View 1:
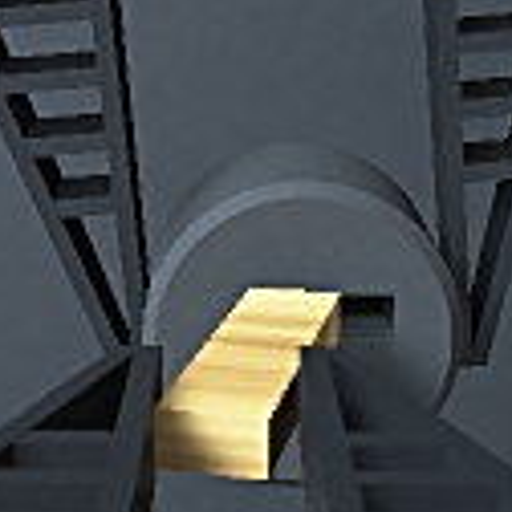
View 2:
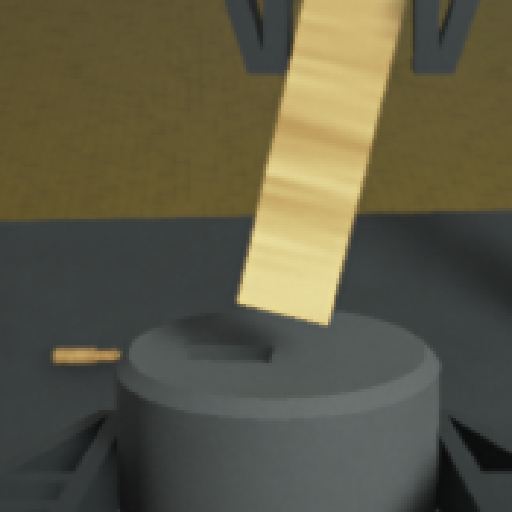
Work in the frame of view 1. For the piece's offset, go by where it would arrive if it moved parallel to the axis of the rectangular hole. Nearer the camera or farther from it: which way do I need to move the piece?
Farther from it.
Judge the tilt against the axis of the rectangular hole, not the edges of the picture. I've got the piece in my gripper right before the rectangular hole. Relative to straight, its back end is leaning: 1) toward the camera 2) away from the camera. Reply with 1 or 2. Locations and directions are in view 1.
1
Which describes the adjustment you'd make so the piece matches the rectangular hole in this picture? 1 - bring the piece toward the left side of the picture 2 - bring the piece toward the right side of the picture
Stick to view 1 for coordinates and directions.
2
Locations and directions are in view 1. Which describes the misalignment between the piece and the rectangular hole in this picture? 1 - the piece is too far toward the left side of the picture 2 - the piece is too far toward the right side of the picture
1
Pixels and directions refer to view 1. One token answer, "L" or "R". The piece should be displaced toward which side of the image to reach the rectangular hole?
R
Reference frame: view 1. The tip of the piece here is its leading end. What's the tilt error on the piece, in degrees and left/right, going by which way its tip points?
12.2° right
